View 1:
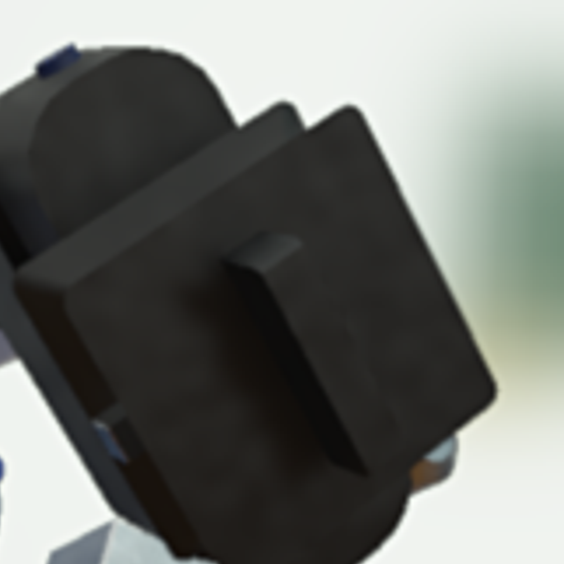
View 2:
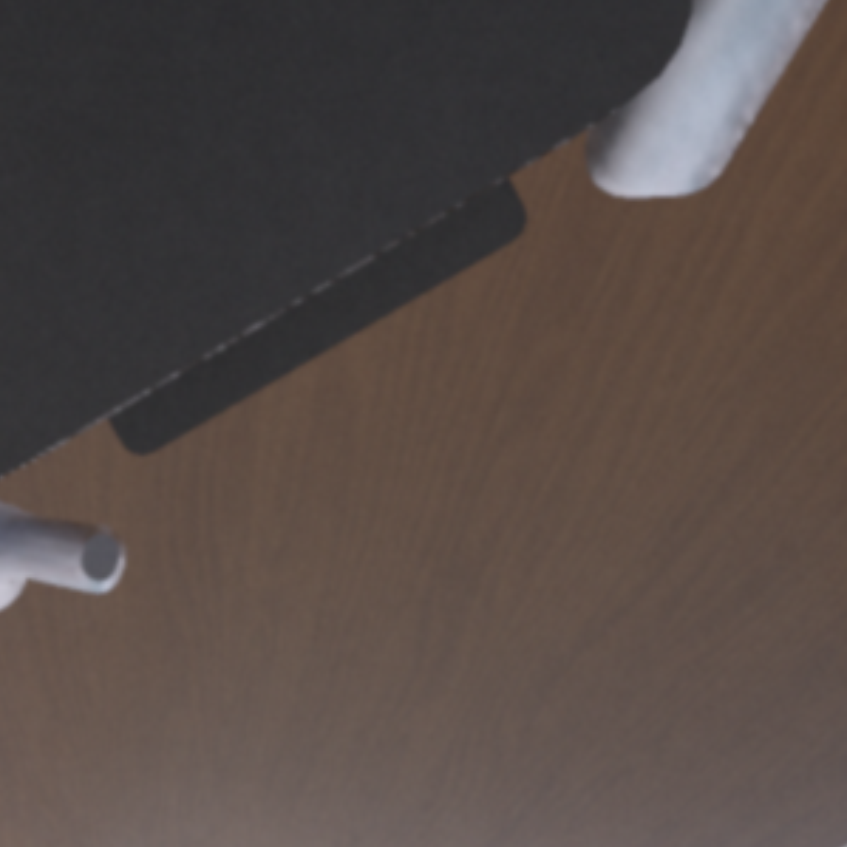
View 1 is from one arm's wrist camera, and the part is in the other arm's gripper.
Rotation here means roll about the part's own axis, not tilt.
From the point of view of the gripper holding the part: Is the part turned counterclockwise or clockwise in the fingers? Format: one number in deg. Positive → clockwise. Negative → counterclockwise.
-31
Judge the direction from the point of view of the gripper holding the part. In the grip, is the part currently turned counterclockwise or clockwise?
counterclockwise
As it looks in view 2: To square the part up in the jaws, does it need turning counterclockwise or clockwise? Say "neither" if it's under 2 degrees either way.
clockwise
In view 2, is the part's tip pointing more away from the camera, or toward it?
away
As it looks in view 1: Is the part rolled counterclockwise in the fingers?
no
